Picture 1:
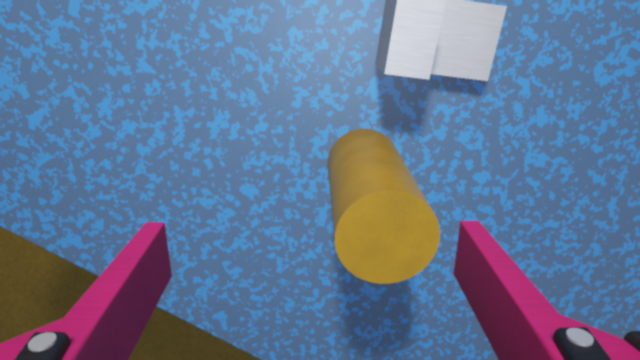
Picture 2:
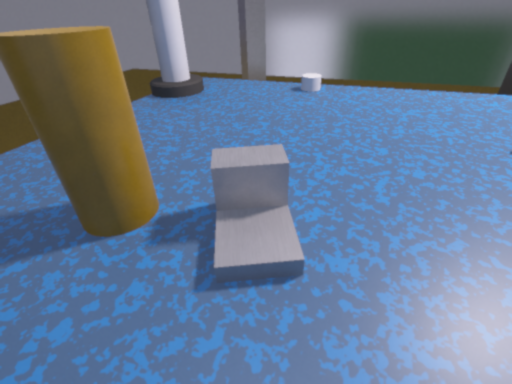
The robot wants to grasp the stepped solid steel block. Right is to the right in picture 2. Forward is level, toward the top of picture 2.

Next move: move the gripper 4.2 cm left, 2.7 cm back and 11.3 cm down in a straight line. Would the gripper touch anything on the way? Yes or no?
Yes
